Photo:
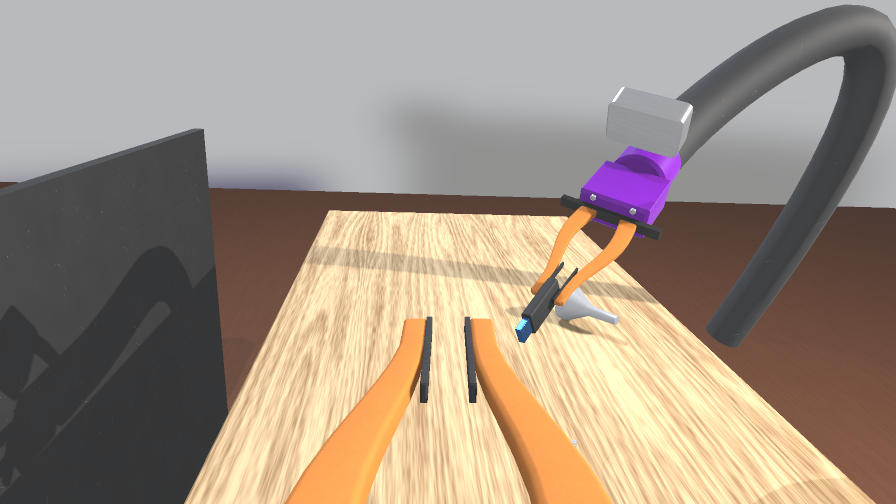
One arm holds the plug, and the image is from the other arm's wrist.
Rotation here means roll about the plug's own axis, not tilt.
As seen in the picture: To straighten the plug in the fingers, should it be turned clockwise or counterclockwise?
Clockwise
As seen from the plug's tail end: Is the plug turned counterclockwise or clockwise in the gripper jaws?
Clockwise
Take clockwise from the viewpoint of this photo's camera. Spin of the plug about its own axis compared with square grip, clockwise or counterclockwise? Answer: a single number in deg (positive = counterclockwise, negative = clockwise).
18
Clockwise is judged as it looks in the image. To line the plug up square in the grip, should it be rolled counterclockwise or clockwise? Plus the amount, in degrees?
Clockwise, 18 deg
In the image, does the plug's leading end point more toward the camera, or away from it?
Toward
